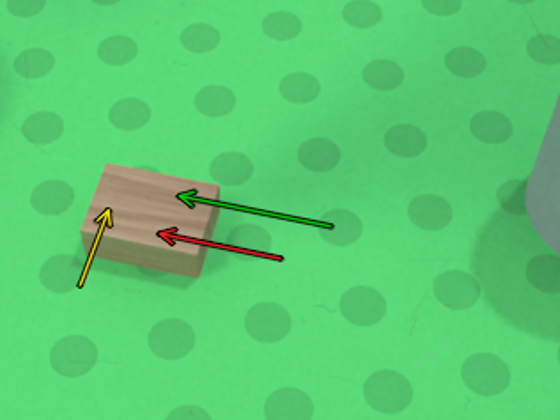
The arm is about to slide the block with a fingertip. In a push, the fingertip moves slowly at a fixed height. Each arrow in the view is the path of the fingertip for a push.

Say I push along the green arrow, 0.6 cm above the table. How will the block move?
It slides, and turns counterclockwise by about 20° (seen from above).
